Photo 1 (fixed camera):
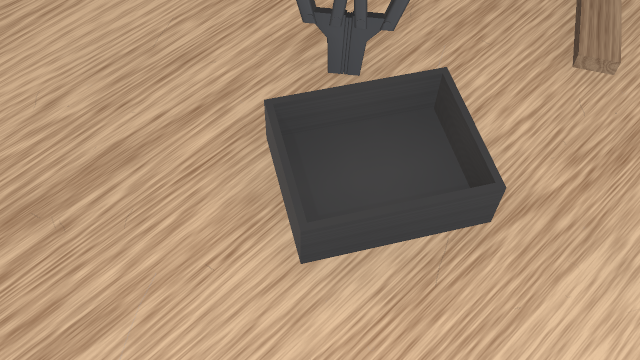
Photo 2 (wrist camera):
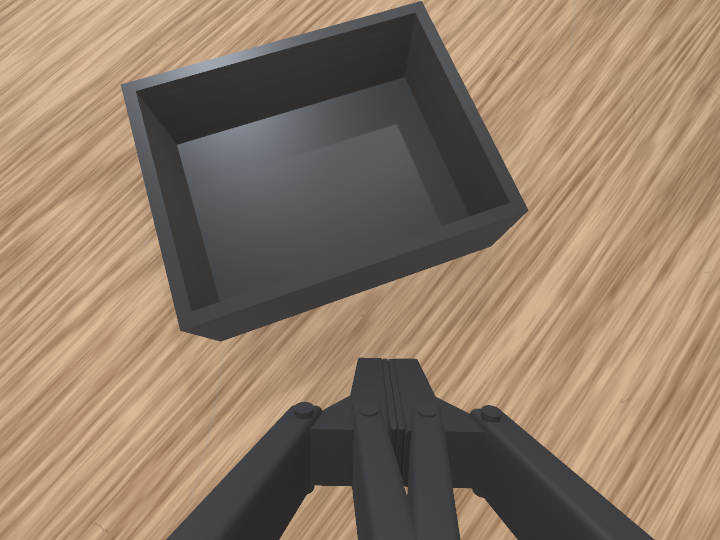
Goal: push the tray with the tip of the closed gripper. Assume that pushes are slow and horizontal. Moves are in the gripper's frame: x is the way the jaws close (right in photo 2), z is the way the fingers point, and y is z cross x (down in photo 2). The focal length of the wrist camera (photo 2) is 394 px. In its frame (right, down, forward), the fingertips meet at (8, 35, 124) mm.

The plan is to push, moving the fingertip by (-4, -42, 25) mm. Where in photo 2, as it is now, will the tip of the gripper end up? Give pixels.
(376, 234)

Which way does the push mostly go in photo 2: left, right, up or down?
up

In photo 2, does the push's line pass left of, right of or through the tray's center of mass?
Right of it

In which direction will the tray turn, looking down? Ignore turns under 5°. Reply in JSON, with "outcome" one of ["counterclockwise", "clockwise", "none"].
{"outcome": "counterclockwise"}

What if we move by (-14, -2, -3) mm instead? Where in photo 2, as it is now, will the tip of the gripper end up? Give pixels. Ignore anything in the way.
(340, 377)
